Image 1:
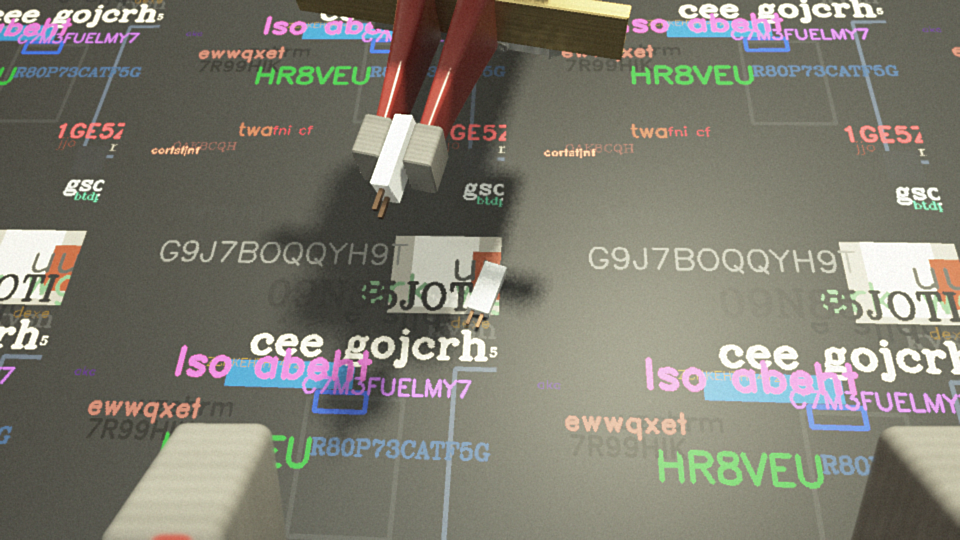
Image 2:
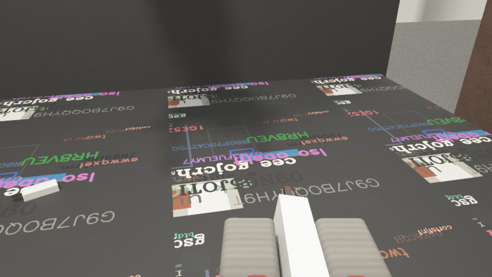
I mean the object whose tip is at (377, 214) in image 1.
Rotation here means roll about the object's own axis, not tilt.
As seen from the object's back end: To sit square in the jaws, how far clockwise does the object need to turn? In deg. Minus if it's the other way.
-8.5
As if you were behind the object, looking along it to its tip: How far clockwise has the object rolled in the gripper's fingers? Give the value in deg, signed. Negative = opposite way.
8.5
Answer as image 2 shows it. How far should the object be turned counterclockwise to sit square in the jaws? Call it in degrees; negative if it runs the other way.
8.5
